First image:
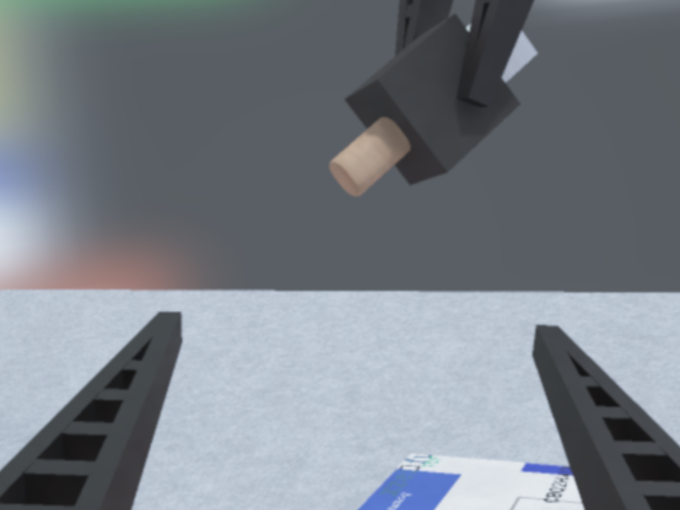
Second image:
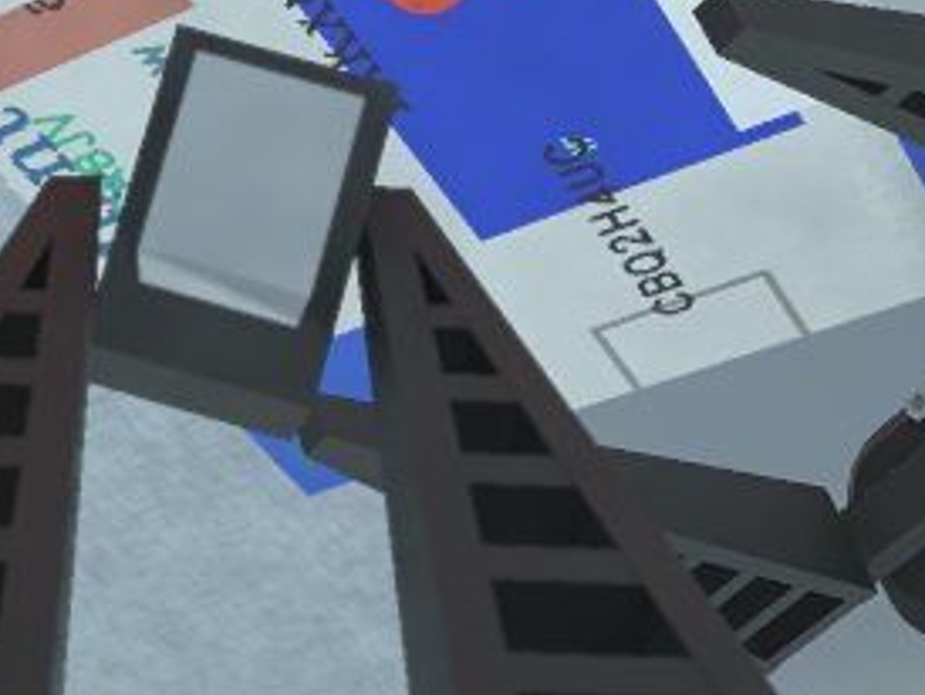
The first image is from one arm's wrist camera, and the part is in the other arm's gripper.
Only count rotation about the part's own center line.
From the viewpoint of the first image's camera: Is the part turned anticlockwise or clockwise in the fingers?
anticlockwise
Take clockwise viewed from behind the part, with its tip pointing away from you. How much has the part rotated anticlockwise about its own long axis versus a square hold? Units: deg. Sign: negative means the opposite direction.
-14.2
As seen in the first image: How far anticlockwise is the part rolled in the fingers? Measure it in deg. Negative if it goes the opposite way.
14.2
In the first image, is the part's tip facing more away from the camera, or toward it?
toward
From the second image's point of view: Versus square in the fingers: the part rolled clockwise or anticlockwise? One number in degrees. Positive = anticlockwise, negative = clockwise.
-14.2
